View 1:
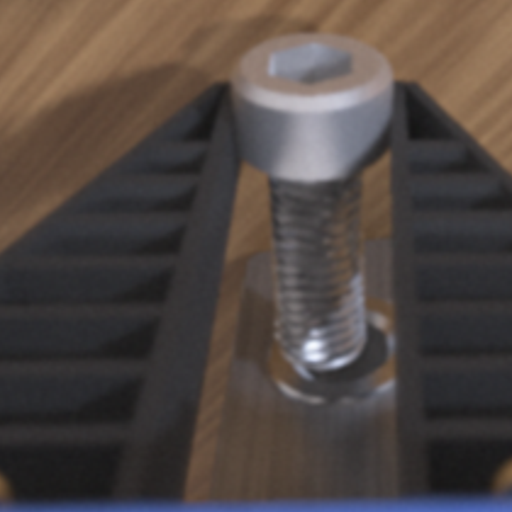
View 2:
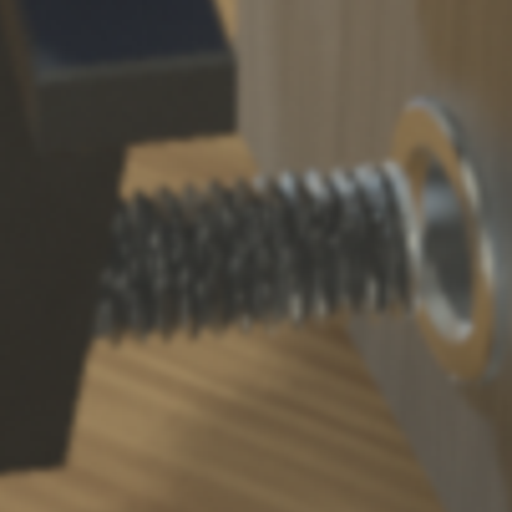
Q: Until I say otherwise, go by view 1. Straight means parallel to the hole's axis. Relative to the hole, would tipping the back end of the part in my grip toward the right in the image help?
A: No
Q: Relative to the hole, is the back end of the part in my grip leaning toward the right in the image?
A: Yes
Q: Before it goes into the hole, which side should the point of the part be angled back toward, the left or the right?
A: It should be angled back toward the right.
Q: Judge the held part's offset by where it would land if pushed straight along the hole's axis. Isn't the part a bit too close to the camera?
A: Yes
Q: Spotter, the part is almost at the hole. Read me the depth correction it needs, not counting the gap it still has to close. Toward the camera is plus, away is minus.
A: -2.6 mm
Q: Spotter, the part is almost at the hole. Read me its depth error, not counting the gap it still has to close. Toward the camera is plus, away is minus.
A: +2.6 mm
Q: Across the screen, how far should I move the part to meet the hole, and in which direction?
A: 2.9 mm to the right
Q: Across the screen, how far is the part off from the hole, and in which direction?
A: 2.9 mm to the left
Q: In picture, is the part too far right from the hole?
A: No
